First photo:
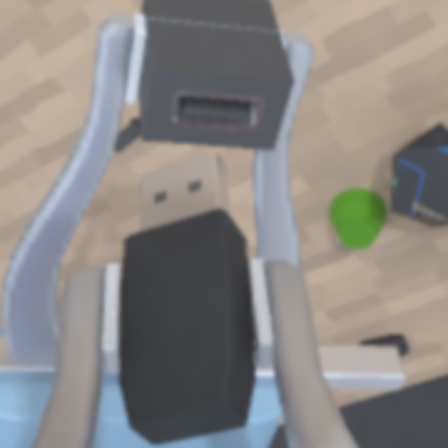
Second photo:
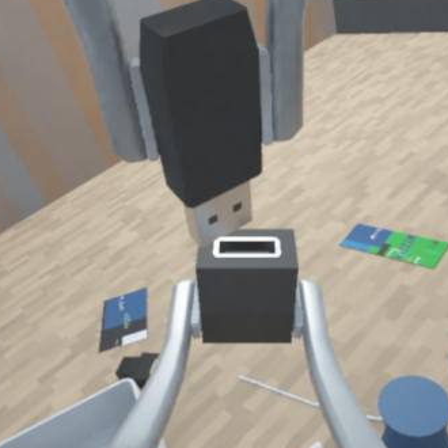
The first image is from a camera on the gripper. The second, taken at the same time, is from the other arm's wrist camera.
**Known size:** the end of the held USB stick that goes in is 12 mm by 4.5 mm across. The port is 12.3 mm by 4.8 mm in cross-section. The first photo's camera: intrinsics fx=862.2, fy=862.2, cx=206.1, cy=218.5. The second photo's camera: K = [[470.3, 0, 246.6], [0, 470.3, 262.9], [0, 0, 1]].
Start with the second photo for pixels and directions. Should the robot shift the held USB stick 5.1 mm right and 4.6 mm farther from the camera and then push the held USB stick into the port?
Not yet. Swing the held USB stick's tail end 3 deg right and 9 deg farther from the camera, pivoting on its tip. Turn it 35 deg clockwise, as seen from its tail end. Then make that move, and guide it straight in.
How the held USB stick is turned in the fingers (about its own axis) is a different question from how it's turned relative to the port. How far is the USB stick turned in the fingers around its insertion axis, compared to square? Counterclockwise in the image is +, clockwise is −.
24°
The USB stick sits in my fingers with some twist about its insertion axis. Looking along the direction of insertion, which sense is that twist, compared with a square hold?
Counterclockwise
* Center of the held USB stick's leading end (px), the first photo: (184, 170)
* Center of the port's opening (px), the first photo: (217, 111)
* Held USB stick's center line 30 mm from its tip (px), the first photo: (187, 353)
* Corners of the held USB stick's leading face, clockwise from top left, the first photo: (140, 173), (215, 148), (228, 167), (154, 190)
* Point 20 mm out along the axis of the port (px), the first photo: (233, 202)
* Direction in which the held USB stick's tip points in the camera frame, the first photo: [-0.03, -0.80, 0.61]
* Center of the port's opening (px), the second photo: (247, 247)
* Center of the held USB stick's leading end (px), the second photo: (221, 228)
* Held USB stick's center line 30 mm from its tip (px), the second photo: (202, 83)
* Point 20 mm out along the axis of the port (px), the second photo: (247, 163)
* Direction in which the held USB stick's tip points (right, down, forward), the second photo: [0.05, 0.65, 0.76]
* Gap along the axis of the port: 8.5 mm
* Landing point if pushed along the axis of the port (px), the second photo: (222, 261)
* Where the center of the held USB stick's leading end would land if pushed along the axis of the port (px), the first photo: (179, 133)
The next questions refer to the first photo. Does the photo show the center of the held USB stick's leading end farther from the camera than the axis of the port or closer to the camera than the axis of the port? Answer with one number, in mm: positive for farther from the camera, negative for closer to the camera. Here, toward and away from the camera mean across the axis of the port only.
+3.1
